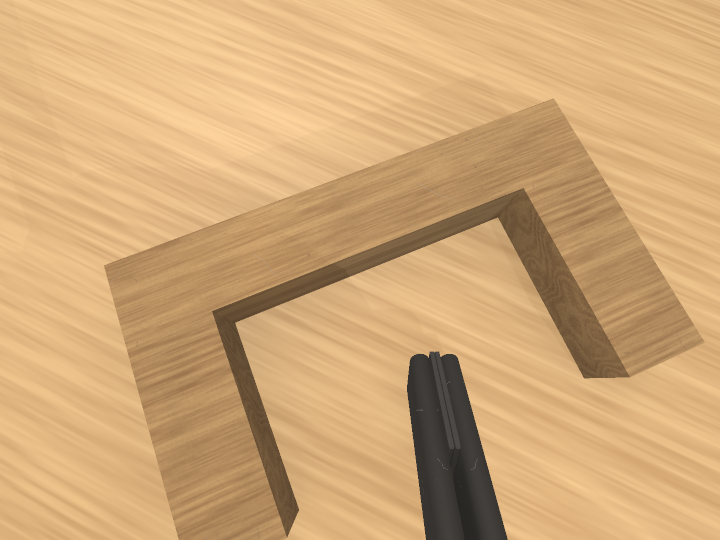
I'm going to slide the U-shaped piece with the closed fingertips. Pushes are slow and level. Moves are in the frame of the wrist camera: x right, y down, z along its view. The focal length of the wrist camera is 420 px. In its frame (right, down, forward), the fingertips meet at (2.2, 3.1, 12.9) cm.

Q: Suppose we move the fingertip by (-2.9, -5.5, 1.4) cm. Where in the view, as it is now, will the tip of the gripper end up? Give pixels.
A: (340, 199)

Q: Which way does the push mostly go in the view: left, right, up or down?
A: up

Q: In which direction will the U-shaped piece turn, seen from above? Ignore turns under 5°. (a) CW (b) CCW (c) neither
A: c
